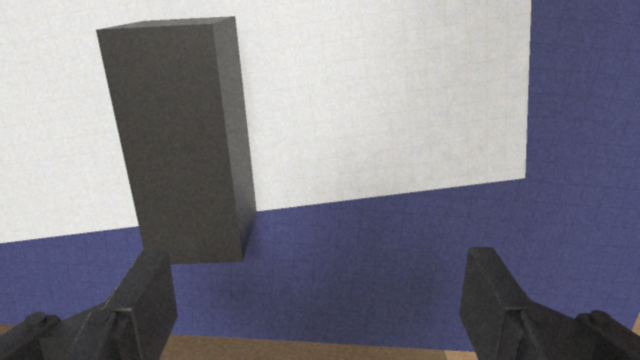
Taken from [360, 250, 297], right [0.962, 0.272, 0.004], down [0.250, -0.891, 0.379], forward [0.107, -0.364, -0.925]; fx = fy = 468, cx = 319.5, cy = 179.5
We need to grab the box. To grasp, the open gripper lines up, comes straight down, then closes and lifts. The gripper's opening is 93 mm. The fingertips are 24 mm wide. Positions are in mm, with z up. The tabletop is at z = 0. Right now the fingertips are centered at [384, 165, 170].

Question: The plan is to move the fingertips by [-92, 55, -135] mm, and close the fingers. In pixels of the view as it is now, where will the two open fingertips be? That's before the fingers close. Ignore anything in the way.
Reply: [90, 8] and [267, 8]

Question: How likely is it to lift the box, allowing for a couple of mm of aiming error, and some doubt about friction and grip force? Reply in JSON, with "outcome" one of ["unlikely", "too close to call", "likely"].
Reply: {"outcome": "likely"}

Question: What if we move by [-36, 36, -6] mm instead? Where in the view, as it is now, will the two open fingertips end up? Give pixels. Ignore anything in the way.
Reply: [76, 147] and [389, 146]

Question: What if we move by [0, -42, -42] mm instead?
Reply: [185, 306] and [398, 305]

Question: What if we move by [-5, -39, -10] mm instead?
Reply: [151, 351] and [402, 350]

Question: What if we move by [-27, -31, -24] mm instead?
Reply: [110, 296] and [350, 295]

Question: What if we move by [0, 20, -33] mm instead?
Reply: [207, 189] and [458, 188]

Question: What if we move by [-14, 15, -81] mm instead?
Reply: [198, 149] and [396, 149]

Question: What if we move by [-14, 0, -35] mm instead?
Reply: [163, 223] and [404, 222]
